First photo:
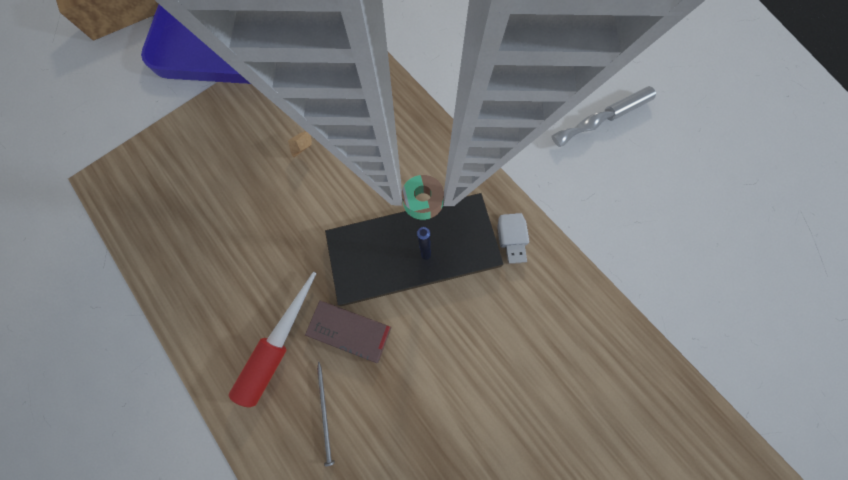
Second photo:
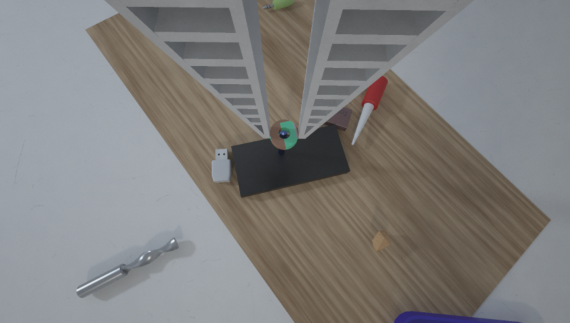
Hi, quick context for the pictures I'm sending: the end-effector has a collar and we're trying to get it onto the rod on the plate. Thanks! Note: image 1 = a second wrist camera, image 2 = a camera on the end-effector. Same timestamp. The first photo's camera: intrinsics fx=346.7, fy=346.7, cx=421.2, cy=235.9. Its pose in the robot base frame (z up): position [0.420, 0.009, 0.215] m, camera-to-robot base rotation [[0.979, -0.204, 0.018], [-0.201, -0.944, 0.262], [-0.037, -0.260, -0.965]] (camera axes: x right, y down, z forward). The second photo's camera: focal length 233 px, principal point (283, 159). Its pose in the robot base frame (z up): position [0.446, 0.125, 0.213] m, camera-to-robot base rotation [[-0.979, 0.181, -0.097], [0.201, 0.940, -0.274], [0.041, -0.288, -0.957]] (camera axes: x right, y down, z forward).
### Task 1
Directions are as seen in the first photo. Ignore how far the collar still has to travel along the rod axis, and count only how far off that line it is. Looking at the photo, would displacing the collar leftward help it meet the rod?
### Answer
Yes
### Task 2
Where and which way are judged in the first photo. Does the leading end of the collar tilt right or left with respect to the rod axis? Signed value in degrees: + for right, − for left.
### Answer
-1
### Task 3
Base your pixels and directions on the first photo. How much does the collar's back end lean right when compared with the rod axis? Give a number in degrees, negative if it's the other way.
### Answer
+1
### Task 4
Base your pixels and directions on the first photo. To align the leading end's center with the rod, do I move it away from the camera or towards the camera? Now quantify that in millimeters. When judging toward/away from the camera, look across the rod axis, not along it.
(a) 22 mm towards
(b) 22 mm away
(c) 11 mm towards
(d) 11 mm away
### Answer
c
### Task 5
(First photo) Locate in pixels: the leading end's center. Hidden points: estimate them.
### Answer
(423, 201)
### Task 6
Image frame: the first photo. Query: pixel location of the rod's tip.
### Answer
(423, 232)
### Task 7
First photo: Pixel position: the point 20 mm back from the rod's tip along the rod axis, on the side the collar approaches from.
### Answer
(422, 220)
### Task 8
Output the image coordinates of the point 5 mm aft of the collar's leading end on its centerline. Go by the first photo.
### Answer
(422, 196)
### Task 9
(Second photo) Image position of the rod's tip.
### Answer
(283, 130)
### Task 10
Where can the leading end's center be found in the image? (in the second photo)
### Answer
(283, 136)
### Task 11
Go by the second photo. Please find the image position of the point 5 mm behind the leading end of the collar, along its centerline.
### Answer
(284, 134)
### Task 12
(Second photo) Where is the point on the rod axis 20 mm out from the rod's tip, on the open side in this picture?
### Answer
(284, 118)
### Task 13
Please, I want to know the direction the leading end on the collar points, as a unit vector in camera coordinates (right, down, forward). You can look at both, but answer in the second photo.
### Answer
[-0.03, 0.19, 0.98]
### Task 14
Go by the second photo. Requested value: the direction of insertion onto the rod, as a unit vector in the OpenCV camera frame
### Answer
[-0.04, 0.29, 0.96]
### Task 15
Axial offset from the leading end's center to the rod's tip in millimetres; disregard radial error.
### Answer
15 mm
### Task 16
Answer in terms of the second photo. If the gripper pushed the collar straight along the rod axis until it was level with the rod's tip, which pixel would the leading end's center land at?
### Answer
(283, 143)
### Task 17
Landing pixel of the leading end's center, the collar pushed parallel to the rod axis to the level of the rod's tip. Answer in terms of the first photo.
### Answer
(424, 211)
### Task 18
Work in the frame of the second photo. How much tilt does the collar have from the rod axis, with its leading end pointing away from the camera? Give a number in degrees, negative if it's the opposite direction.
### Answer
+6
